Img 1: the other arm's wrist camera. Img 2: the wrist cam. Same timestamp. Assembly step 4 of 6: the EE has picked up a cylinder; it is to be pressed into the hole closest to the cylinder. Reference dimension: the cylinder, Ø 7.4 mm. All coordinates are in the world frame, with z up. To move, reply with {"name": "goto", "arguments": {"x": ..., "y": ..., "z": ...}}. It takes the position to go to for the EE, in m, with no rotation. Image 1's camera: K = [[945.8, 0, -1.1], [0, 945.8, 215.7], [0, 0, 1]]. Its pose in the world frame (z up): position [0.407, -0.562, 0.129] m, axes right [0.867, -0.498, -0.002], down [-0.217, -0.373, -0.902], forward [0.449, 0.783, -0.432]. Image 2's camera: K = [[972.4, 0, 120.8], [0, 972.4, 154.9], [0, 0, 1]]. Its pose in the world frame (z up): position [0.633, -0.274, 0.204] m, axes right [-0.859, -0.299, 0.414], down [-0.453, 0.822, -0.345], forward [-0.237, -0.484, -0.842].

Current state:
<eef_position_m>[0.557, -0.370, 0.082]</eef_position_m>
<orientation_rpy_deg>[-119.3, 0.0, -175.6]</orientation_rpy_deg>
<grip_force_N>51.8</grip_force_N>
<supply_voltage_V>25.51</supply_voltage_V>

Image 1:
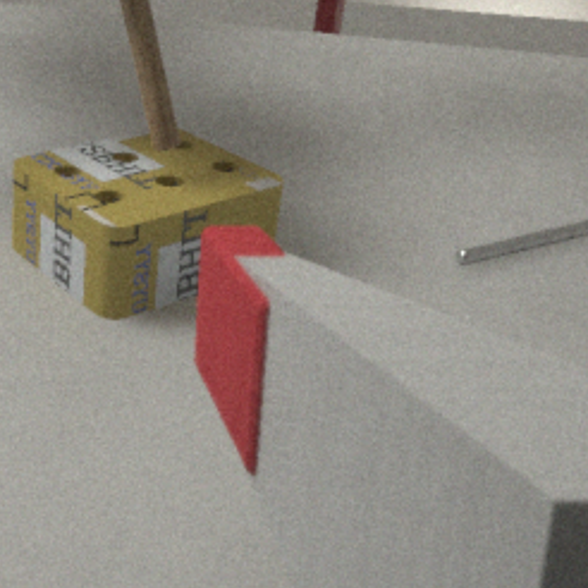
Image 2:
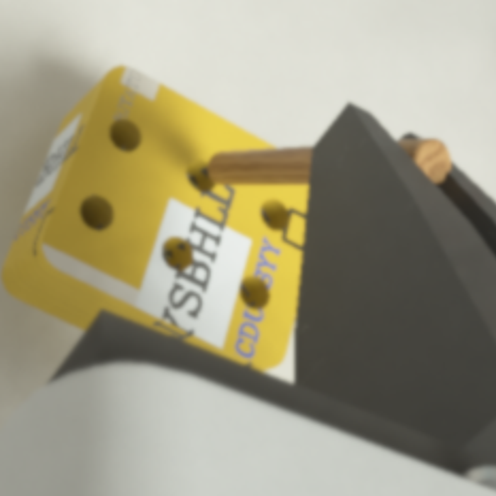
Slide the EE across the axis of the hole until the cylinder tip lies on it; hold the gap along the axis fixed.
{"name": "goto", "arguments": {"x": 0.557, "y": -0.372, "z": 0.082}}
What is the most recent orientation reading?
[-119.3, 0.0, -175.6]
